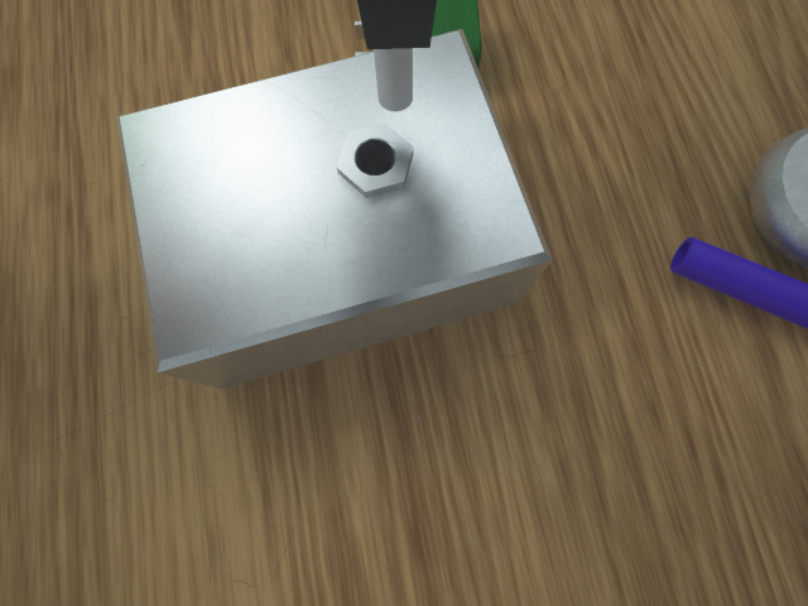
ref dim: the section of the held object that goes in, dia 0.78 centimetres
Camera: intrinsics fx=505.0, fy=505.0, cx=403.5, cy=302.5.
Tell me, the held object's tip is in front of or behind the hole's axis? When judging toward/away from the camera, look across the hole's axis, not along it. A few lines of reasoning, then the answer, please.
Tip at [395, 97], hole at [375, 156]
Gap along the axis ≈ 12.7 mm
Pushed straight in, it lands at [397, 130]
Its miss has a component of 24.3 px away from the viewer
Scale that way ≈ 3.61 px/mm
Offset = 24.3 / 3.61 = 6.7 mm
=> Behind
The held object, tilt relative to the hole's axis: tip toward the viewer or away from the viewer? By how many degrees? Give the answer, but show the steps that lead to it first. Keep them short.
If it were straight, the held object would be seen about 37° from end-on
It's seen about 41° from end-on
Its tail end leans 41 - 37 = 4° away from the viewer, so its tip points toward the viewer
=> Toward, 4°
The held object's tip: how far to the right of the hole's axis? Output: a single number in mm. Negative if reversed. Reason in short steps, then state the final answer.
Tip at [395, 97], hole at [375, 156]
Gap along the axis ≈ 12.7 mm
Pushed straight in, it lands at [397, 130]
Its miss has a component of 24.2 px to the right
Scale that way ≈ 4.08 px/mm
Offset = 24.2 / 4.08 = 5.9 mm
=> 5.9
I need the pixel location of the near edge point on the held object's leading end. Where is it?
[397, 111]
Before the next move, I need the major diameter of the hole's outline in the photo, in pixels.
40 px
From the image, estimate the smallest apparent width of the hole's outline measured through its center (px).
35 px
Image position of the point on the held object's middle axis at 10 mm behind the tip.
[394, 62]
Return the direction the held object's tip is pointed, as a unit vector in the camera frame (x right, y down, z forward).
[0.02, 0.32, 0.95]
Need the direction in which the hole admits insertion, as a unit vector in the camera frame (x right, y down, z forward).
[0.01, 0.26, 0.97]
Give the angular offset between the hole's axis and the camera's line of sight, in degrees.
31°
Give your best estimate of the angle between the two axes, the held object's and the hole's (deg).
3°
